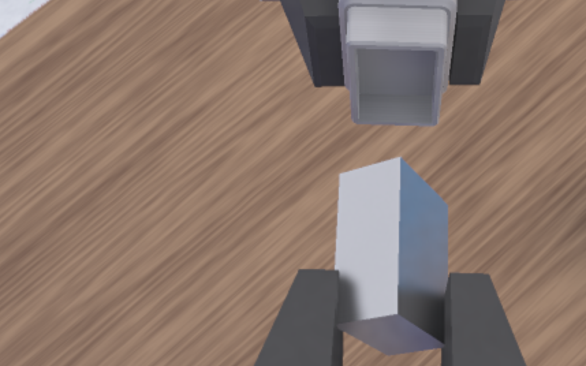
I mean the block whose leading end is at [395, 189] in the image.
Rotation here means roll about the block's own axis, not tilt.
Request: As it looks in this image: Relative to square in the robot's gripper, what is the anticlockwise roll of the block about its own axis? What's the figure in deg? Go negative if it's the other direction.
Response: 30
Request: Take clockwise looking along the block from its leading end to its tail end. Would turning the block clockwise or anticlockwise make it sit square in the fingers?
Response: anticlockwise
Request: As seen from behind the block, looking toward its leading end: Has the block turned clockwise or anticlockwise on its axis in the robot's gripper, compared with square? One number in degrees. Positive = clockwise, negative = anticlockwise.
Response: -30
